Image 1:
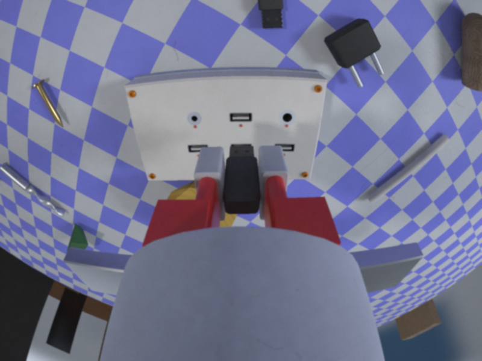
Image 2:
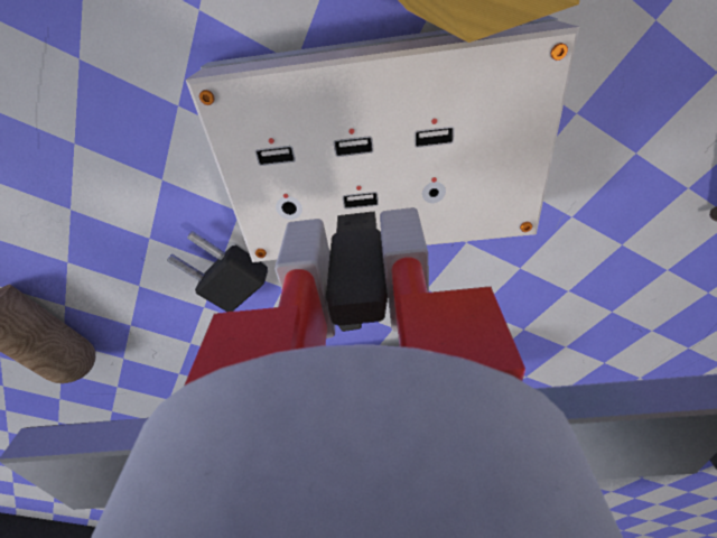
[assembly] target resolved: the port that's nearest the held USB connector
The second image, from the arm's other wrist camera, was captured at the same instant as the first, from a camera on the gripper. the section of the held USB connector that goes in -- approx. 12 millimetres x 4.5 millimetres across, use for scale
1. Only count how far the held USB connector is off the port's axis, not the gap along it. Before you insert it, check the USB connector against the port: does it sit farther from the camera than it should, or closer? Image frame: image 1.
Farther
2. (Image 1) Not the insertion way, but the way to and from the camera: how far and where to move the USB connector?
7 mm closer to the camera
